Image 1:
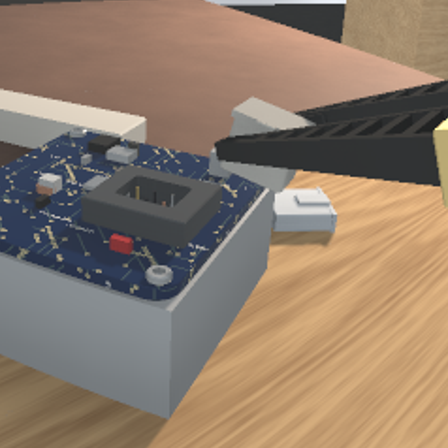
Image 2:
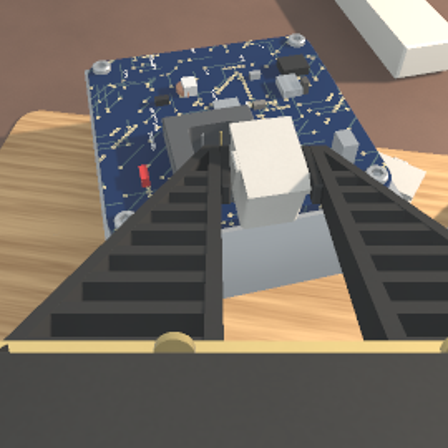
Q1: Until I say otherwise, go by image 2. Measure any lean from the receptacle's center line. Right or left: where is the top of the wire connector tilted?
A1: right
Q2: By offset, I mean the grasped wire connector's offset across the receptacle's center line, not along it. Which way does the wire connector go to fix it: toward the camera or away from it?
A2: Away from the camera, 28.1 mm.
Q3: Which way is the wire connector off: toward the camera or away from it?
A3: Toward the camera, 28.1 mm.
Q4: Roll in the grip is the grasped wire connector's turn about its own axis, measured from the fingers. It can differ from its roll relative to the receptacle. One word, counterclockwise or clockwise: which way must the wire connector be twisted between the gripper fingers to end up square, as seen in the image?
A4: clockwise
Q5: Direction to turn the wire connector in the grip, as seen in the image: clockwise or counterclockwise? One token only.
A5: clockwise
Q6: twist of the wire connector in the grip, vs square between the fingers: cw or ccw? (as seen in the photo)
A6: ccw
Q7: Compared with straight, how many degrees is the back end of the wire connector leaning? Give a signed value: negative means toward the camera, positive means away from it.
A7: -11°
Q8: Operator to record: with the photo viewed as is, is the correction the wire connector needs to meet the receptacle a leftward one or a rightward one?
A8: Leftward
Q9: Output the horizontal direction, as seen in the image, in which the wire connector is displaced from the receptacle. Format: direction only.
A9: right
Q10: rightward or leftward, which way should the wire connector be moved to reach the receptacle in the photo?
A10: leftward
